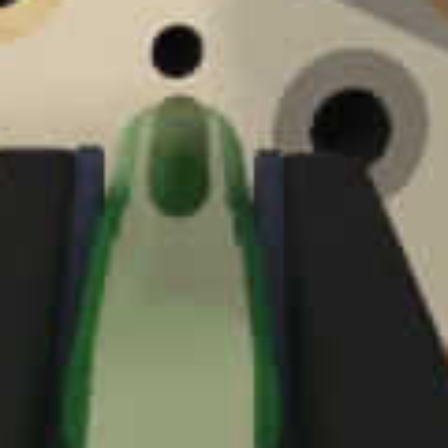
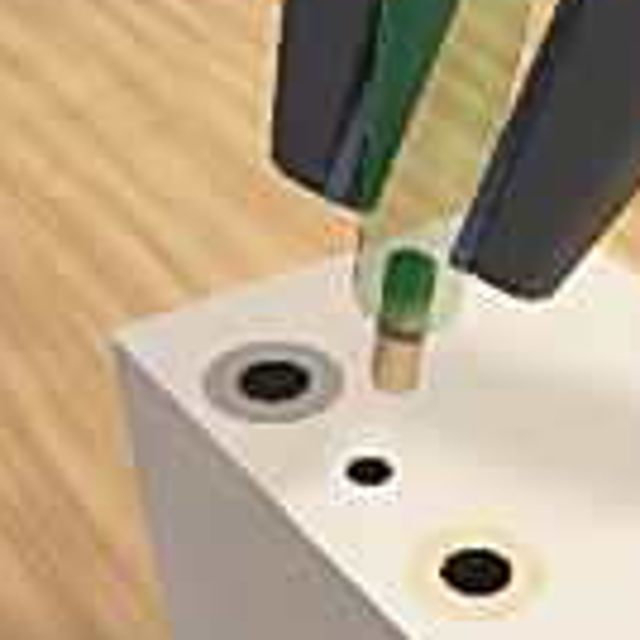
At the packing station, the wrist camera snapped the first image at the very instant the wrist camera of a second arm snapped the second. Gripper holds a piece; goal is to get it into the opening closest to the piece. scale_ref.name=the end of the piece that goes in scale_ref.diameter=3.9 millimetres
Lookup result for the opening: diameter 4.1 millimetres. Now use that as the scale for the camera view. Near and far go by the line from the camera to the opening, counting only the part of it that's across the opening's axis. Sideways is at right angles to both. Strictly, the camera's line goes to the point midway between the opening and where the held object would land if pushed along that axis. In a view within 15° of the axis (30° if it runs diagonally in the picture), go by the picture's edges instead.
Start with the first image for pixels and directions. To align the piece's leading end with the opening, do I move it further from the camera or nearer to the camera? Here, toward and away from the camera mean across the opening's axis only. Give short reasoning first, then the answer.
The first image: tip at (180, 122), opening at (177, 51)
The second image: tip at (392, 378), opening at (369, 471)
Let g be the gap along the axis, d the offset away from the first image's camera, and s the offset to the right in the first image
s ≈ -2.1 mm
In the first image it looks 4.1 mm out along the axis: 0.34 g + 0.94 d + 0.03 s = 4.1
In the second image it looks 7.3 mm out along the axis: 0.79 g + 0.61 d + 0.04 s = 7.3
Solving: g = 8.2 mm, d = 1.5 mm
Answer: Nearer

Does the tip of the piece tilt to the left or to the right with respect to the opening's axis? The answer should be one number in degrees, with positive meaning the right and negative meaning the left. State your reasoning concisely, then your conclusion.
Tip at (180, 122)
30 mm back along its center line: (173, 344)
If it were straight, that would be at (290, 347)
The difference has a component of 102.6 px to the left
At about 21.72 px/mm, that's 102.6 / 21.72 = 4.7 mm
Its rear end leans asin(4.7 / 30) = 9° that way, so its tip points to the right
Answer: 9

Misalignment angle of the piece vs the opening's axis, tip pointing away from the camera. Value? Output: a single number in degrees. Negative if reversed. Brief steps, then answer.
Tip at (180, 122)
30 mm back along its center line: (173, 344)
If it were straight, that would be at (290, 347)
The difference has a component of 60.2 px nearer to the camera
At about 20.16 px/mm, that's 60.2 / 20.16 = 3.0 mm
Its rear end leans asin(3.0 / 30) = 6° that way, so its tip points further from the camera
Answer: 6

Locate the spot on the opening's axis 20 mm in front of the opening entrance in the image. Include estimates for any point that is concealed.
(234, 152)

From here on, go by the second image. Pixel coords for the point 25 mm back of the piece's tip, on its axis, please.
(442, 90)

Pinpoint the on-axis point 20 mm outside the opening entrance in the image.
(359, 253)

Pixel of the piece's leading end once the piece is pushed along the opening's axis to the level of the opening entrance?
(395, 461)

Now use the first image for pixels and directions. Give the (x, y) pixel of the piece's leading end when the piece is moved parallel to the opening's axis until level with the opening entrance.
(161, 83)
